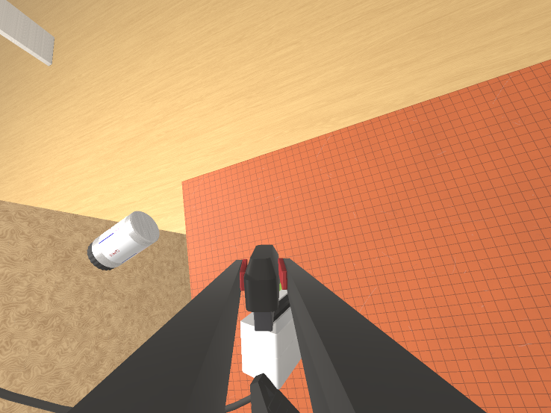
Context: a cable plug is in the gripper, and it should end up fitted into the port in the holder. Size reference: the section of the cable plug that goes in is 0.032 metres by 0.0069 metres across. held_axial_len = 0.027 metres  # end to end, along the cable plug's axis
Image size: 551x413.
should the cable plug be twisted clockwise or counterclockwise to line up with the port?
clockwise
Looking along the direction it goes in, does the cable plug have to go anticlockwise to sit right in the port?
No
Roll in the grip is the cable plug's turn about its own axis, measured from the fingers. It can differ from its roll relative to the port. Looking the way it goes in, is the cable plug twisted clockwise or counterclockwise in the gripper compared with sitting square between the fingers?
It's twisted clockwise in the gripper.
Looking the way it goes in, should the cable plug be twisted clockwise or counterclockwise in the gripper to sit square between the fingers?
It should be twisted counterclockwise in the gripper.
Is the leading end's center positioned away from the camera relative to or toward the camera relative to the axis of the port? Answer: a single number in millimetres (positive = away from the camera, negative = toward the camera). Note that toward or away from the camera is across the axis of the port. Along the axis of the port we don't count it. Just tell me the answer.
-12
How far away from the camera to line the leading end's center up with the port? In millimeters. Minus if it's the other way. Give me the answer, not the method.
12
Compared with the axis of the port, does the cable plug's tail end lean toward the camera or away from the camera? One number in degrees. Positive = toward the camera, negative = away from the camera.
-1
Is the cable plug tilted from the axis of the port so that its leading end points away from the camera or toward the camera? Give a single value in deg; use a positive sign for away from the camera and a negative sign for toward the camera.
-1
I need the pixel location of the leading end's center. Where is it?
[266, 311]
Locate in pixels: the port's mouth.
[282, 305]
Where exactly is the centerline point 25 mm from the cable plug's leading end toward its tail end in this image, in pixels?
[262, 255]
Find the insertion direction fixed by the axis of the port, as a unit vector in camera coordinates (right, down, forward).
[0.04, 1.00, 0.08]
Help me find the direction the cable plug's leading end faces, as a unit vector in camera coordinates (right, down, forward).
[0.07, 1.00, 0.05]
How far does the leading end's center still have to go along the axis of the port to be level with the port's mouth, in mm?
4 mm
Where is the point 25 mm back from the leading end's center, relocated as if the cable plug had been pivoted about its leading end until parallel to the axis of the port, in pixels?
[264, 255]
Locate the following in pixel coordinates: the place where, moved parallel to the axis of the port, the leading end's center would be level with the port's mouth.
[266, 318]
